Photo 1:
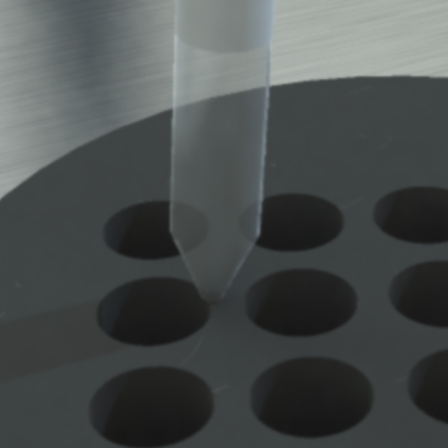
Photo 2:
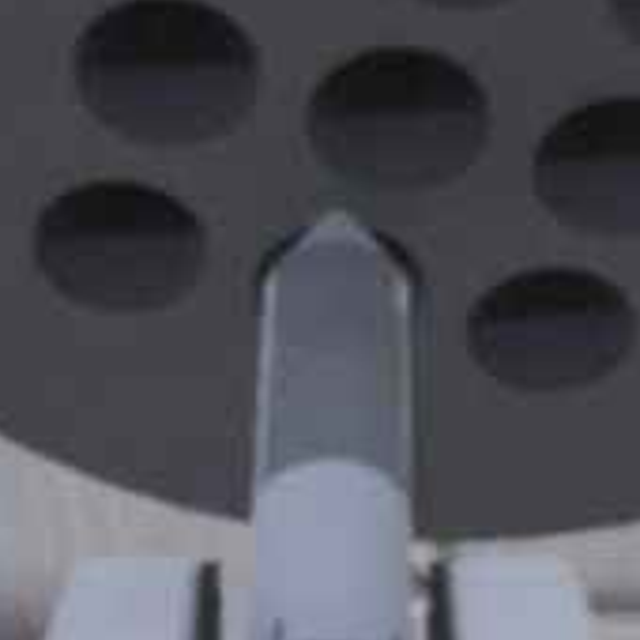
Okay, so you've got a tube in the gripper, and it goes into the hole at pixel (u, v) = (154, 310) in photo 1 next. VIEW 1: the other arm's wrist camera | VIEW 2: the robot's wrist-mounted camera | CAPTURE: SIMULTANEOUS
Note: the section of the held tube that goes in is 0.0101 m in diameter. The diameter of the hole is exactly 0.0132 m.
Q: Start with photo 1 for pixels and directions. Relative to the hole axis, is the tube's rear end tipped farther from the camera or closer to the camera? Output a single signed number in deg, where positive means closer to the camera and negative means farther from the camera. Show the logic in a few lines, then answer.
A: Leading end at (211, 295)
30 mm back along its center line: (222, 57)
If it were straight, that would be at (195, 62)
The difference has a component of 4.4 px farther from the camera
At about 4.39 px/mm, that's 4.4 / 4.39 = 1.0 mm
Its rear end leans asin(1.0 / 30) = 2° that way, so its leading end points closer to the camera
Answer: -2
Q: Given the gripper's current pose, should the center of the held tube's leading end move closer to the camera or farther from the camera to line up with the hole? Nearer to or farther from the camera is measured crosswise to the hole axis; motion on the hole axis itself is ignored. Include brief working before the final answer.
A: Photo 1: leading end at (211, 295), hole at (154, 310)
Photo 2: leading end at (338, 223), hole at (339, 290)
Let g be the gap along the axis, d the offset away from photo 1's camera, and s the offset to the right in photo 1
s ≈ 6.7 mm
In photo 1 it looks 1.0 mm out along the axis: 0.8 g + 0.59 d - 0.01 s = 1.0
In photo 2 it looks -0.1 mm across the axis (right is positive): -0.98 d + 0.21 s = -0.1
Solving: g = 0.2 mm, d = 1.5 mm
Answer: closer
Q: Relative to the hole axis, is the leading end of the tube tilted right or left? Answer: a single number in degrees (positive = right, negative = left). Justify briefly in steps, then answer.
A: Leading end at (211, 295)
30 mm back along its center line: (222, 57)
If it were straight, that would be at (195, 62)
The difference has a component of 27.8 px right
At about 9.62 px/mm, that's 27.8 / 9.62 = 2.9 mm
Its rear end leans asin(2.9 / 30) = 6° that way, so its leading end points left
Answer: -6
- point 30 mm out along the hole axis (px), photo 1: (131, 75)
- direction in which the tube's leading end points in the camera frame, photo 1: [-0.08, 0.85, 0.52]
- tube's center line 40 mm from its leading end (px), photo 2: (330, 598)
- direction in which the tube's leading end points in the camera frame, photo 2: [0.00, -0.64, 0.77]
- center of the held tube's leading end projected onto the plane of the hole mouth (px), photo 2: (338, 221)
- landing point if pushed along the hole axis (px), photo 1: (212, 297)
